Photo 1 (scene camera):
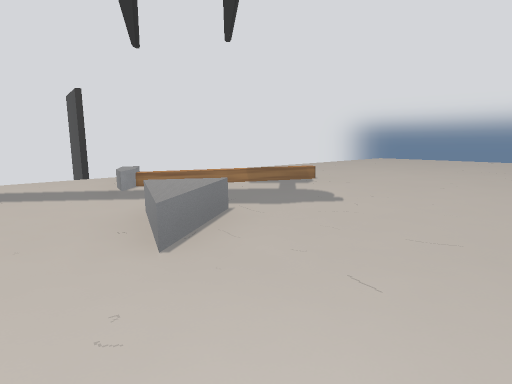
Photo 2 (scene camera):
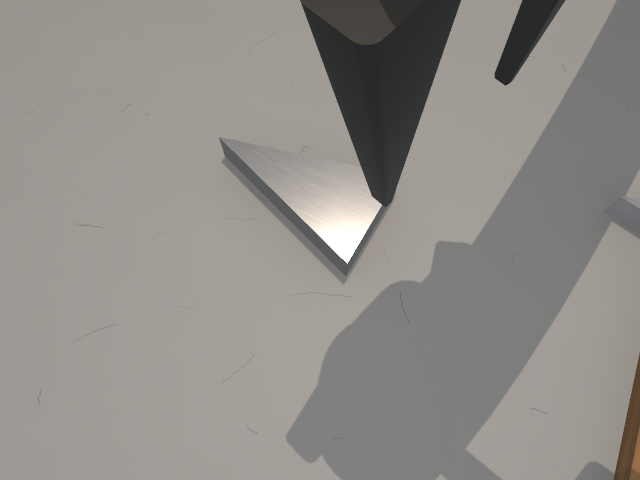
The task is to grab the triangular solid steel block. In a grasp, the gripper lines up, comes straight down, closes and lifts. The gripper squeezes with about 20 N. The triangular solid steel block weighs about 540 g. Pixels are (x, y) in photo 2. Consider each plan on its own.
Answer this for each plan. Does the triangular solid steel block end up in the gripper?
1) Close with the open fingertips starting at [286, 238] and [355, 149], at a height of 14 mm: Yes.
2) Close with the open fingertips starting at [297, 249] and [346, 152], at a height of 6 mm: Yes.
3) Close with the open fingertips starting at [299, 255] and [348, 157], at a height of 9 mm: Yes.
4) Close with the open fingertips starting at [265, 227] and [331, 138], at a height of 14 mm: Yes.
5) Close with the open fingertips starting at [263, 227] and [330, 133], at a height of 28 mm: No.
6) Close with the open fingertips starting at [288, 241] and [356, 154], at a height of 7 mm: Yes.
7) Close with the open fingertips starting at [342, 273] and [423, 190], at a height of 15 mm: No.
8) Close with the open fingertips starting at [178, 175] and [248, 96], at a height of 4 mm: No.
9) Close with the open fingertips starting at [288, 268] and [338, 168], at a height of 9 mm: Yes.
